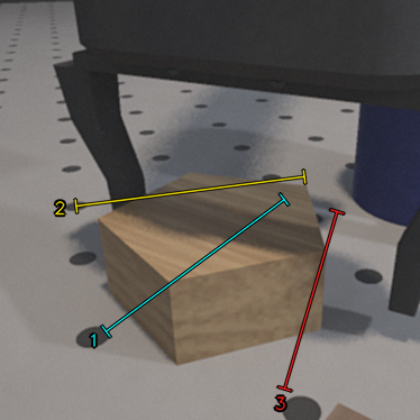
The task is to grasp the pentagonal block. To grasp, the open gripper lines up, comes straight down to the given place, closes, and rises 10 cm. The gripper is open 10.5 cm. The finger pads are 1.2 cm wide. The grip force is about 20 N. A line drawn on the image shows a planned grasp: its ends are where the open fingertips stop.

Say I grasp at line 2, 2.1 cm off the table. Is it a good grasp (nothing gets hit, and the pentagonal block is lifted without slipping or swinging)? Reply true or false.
false
